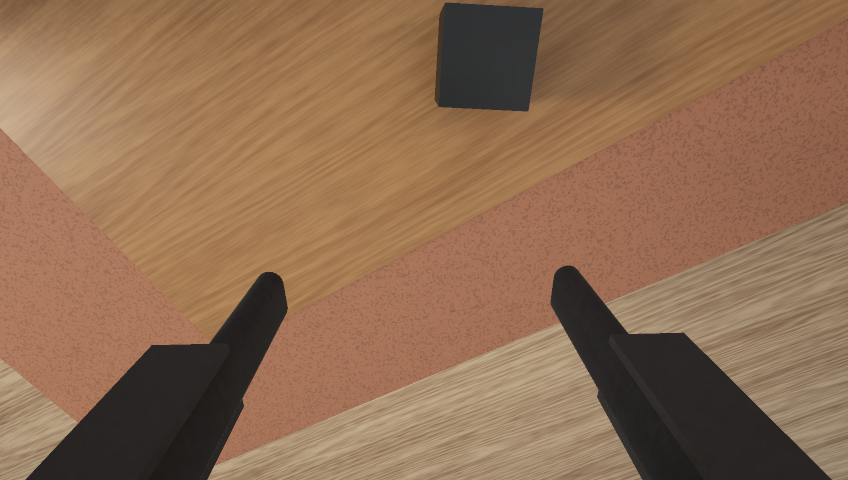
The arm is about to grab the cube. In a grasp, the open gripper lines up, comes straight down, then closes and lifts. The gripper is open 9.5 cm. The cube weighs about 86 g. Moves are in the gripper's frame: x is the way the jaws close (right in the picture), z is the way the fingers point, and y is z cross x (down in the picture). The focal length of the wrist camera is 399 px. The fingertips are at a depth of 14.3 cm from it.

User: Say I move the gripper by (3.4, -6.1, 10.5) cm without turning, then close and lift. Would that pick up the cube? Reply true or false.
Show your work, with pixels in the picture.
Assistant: Open fingertips: (390, 91) and (566, 89)
Their height above the table: 2.8 cm
Way in: clear.
The fingers overlap it by 1.8 cm from their tips.
Width at the pads: 4.5 cm
Once gripped, the pads press on it head-on.
Weight: about 86 g
Center of mass: (481, 60), 1.7 cm horizontally from the middle of where it's gripped
The pads can hold that.
Answer: true
